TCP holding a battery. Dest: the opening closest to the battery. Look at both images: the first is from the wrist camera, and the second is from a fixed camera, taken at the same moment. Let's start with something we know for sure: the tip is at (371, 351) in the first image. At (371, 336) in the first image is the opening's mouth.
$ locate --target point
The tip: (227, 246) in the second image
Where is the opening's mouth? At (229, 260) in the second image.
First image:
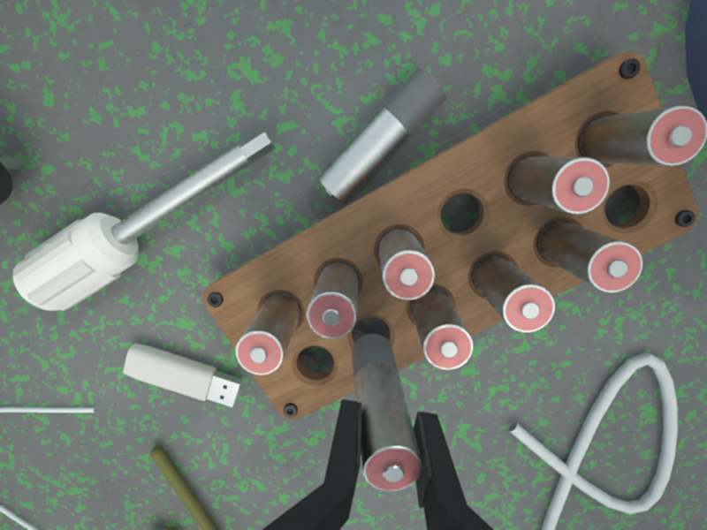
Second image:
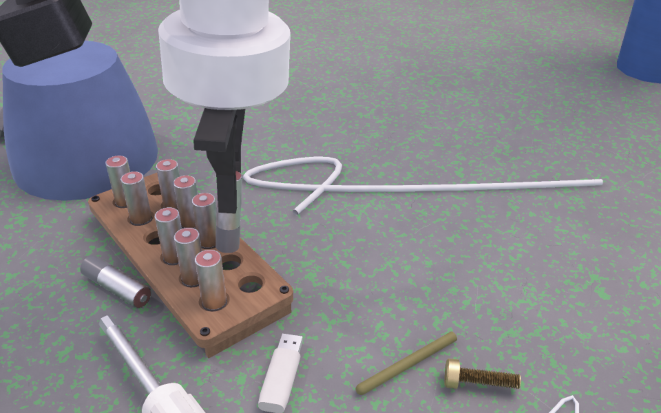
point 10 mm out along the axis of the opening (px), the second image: (227, 248)
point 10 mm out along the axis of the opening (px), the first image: (371, 349)

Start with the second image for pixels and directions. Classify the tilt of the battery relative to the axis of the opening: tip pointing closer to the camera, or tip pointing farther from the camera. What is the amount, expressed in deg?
4.5 degrees closer

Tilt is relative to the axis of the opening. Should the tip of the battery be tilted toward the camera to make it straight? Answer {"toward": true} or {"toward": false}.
{"toward": false}
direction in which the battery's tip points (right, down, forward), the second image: [-0.11, 0.85, 0.51]
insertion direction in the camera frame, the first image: [0.04, -0.27, 0.96]
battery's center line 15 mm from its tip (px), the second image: (228, 226)
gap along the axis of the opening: 11.2 mm
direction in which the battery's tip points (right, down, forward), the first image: [-0.05, -0.38, 0.92]

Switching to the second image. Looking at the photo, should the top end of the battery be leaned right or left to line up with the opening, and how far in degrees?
Left, 7.0°
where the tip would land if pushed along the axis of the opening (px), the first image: (371, 337)
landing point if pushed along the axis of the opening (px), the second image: (229, 260)
